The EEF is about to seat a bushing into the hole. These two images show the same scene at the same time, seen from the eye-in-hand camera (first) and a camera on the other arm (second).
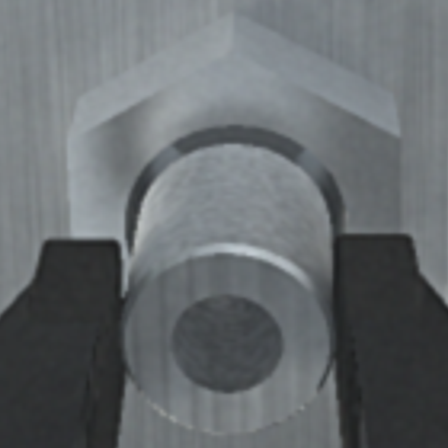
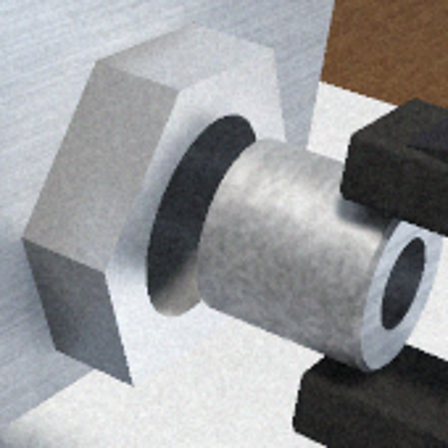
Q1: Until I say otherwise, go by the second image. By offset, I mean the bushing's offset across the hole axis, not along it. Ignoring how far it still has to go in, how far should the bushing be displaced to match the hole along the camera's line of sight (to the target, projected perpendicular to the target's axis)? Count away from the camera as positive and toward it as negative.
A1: -1.4 mm

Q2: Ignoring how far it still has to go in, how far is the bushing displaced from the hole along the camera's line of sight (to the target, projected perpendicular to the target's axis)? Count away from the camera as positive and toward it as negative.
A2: +1.4 mm

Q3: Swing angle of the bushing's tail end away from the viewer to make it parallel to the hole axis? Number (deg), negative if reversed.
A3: 1

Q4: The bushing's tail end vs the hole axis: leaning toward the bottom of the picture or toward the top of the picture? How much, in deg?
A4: Up, 1 degree

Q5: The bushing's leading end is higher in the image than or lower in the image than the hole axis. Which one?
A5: Higher

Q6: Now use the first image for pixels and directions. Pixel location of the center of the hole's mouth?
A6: [235, 227]

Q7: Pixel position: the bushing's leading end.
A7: [234, 231]

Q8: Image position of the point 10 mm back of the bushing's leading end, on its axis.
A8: [229, 300]

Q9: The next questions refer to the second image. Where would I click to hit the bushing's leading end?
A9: [244, 223]

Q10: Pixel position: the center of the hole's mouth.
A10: [204, 216]

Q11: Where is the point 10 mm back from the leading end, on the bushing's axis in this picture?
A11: [343, 261]

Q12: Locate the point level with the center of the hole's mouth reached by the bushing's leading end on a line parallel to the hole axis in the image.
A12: [212, 211]

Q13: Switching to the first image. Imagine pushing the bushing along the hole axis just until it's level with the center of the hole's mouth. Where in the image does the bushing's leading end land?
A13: [235, 211]

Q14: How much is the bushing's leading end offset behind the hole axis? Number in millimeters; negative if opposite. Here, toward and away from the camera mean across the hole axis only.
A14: -1.6

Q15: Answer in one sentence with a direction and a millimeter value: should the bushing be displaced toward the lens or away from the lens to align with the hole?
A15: It should be displaced 1.6 mm away from the lens.
